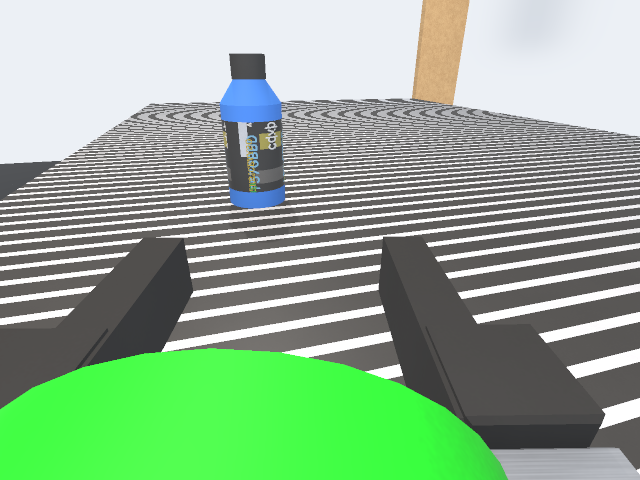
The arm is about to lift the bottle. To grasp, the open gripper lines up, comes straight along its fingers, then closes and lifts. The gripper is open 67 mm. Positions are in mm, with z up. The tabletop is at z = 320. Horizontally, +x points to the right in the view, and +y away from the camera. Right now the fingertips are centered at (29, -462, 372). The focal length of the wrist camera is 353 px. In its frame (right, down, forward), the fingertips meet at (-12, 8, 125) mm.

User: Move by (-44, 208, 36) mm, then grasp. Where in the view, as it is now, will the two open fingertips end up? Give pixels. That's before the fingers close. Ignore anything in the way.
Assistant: (213, 99) and (293, 99)

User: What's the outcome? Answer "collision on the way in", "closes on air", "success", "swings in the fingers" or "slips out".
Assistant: success

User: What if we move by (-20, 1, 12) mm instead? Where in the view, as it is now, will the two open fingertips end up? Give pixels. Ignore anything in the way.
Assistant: (124, 230) and (322, 230)

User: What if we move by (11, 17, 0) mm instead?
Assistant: (231, 242) and (400, 241)
